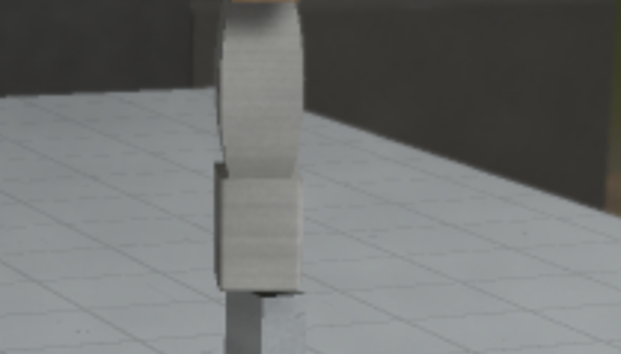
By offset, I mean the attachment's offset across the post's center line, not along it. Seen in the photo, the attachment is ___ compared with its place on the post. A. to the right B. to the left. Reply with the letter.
B
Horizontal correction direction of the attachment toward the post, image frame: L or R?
R
